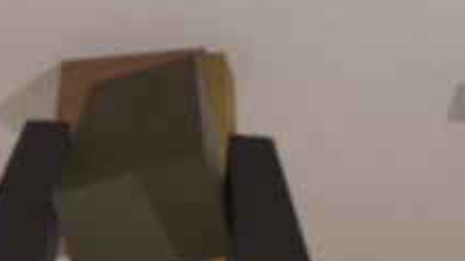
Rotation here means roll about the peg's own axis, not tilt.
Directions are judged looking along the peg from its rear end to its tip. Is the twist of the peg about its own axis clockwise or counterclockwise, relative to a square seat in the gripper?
counterclockwise
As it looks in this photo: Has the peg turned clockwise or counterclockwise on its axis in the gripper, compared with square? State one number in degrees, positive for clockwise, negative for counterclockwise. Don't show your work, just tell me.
-20
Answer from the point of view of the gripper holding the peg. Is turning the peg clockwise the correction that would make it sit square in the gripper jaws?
yes
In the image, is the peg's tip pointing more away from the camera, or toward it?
away
